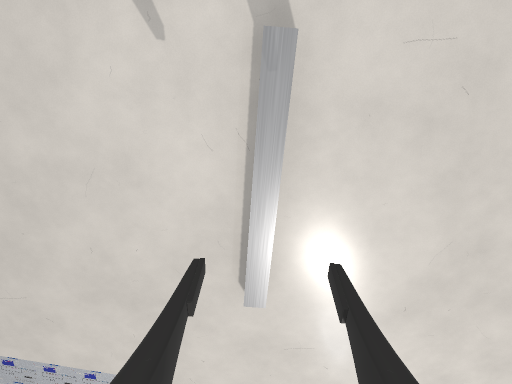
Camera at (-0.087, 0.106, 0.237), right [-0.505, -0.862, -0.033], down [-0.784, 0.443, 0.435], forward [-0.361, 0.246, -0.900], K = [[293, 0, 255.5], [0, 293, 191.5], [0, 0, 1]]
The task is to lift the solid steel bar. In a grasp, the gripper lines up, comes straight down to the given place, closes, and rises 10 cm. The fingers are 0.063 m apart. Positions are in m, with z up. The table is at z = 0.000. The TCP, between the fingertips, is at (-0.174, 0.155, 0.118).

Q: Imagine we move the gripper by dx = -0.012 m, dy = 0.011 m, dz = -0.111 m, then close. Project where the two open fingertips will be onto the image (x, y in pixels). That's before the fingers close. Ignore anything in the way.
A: (226, 196) and (298, 198)

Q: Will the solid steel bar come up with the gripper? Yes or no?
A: Yes

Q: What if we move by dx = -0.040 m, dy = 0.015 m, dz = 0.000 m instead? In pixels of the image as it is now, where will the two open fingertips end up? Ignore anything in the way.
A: (223, 322) and (333, 326)

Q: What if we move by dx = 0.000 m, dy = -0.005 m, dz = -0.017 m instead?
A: (219, 241) and (331, 245)
